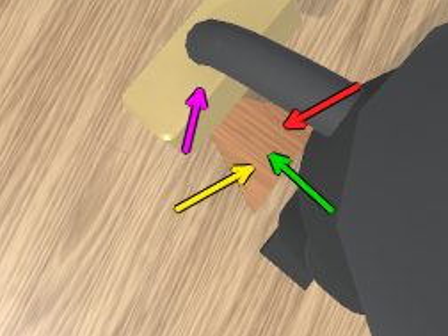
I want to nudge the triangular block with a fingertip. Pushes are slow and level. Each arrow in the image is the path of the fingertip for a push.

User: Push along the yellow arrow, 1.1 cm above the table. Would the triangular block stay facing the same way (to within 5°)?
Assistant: No.
